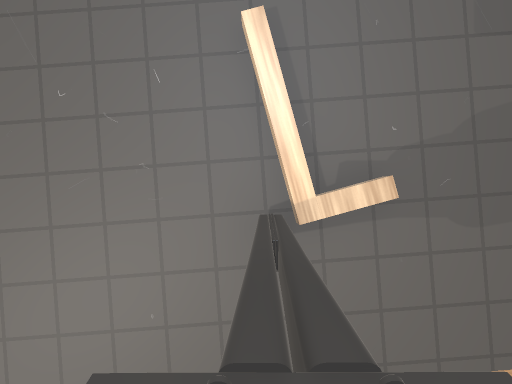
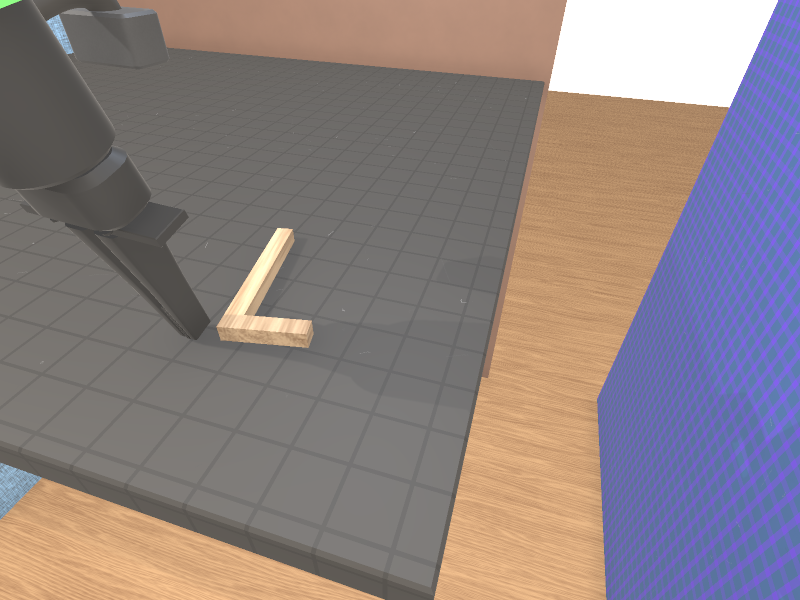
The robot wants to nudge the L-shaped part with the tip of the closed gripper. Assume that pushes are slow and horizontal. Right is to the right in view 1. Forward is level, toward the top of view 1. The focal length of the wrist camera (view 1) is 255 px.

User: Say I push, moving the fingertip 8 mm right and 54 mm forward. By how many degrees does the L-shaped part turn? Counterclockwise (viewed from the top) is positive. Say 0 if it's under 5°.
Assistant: 0

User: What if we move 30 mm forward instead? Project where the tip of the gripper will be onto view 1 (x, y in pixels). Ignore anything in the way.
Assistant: [270, 178]
